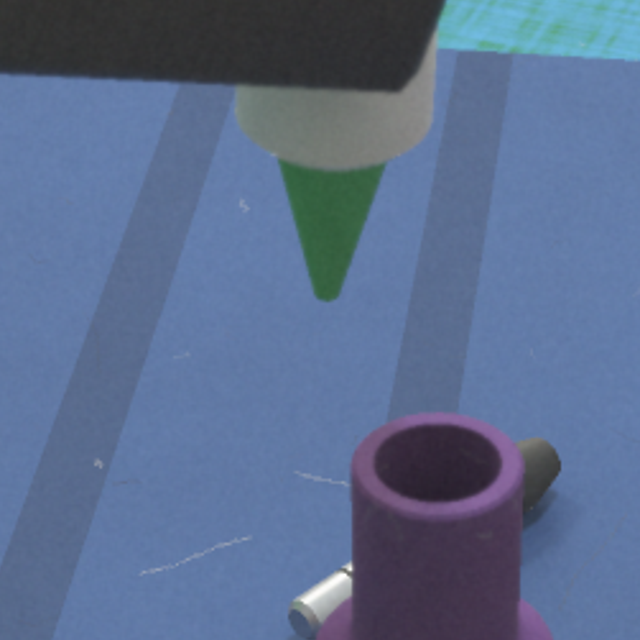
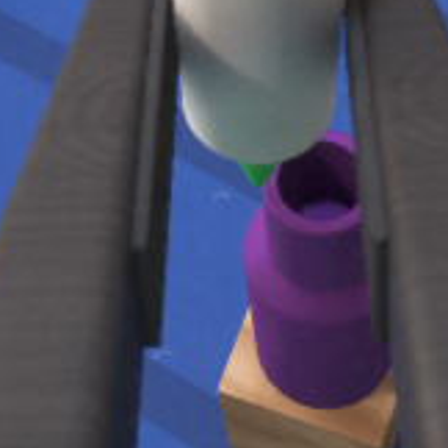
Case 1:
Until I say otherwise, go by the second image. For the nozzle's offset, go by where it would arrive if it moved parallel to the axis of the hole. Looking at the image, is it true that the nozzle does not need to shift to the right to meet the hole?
No
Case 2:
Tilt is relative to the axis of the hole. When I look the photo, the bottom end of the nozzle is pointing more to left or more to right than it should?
left
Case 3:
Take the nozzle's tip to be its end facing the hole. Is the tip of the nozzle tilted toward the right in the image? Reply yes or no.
no
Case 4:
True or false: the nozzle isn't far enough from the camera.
True
